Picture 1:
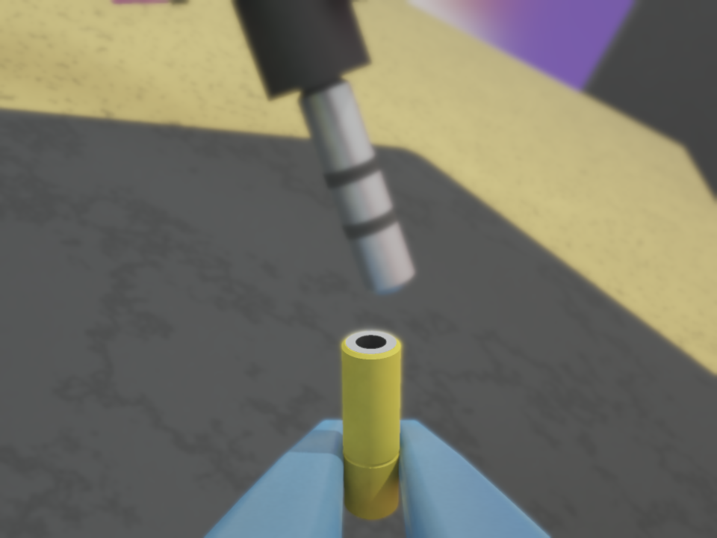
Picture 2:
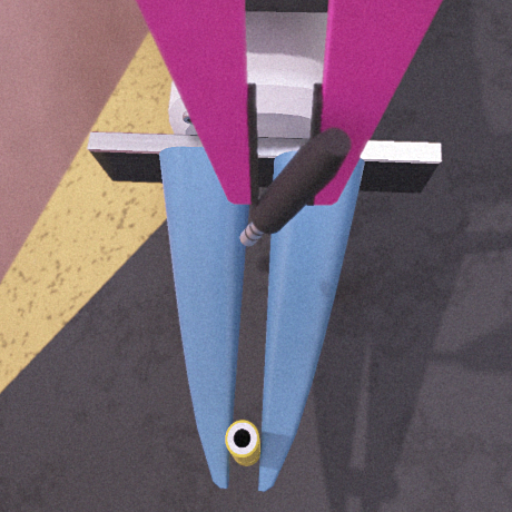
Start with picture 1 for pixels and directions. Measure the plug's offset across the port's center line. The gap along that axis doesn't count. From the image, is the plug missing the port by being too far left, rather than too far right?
No

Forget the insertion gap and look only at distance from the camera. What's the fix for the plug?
Move it away from the camera.

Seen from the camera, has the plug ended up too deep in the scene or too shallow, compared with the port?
Too shallow

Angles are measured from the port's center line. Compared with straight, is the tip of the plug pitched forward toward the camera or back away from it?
The tip is pitched forward toward the camera.

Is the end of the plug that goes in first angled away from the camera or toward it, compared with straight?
toward

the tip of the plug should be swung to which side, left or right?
left

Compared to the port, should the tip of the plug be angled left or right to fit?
Left.
